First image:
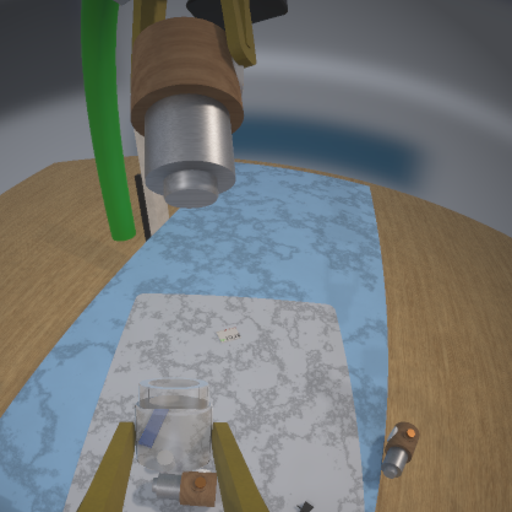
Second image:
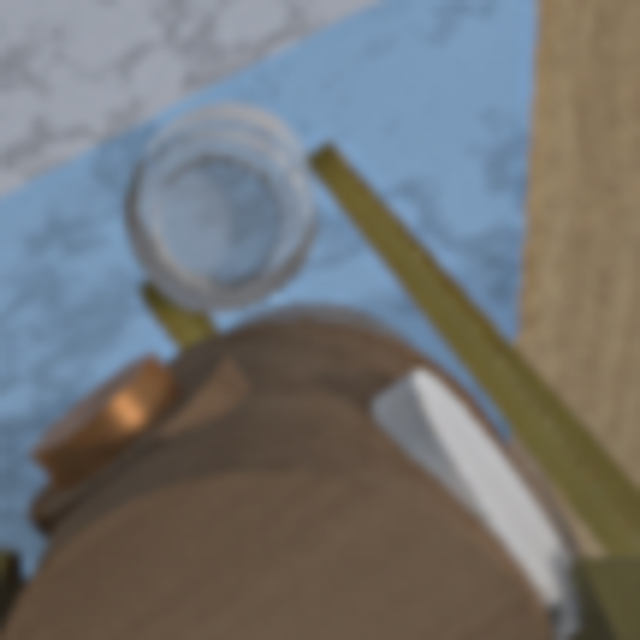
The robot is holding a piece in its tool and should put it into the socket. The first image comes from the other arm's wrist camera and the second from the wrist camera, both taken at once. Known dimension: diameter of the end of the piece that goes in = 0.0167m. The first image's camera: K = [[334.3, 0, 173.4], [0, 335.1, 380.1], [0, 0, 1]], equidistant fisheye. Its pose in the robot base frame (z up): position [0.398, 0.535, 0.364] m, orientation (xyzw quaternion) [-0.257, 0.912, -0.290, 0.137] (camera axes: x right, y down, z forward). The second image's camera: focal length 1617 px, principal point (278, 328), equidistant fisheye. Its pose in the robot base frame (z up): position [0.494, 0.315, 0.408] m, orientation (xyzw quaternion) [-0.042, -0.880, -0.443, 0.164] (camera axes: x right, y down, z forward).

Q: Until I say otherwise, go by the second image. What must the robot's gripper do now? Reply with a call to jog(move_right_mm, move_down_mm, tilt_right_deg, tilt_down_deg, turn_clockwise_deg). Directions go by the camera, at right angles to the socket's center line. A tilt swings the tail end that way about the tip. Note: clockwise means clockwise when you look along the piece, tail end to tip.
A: jog(-13.0, -8.6, 2, 0, 0)

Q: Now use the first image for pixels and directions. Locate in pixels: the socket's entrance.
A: (173, 382)

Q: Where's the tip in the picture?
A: (191, 199)

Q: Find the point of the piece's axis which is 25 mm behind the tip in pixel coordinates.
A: (188, 133)

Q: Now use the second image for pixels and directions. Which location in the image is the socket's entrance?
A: (217, 226)

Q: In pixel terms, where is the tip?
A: (314, 420)

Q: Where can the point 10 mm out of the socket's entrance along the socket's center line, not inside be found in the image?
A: (213, 241)

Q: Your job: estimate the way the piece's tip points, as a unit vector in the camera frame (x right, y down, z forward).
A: [0.06, -0.25, 0.97]

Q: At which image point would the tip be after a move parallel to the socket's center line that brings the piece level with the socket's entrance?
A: (312, 288)

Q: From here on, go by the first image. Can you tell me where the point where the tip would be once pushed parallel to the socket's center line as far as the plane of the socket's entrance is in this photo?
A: (190, 391)

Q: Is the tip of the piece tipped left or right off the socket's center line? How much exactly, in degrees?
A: 2 degrees right

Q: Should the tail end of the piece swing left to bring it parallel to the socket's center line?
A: no
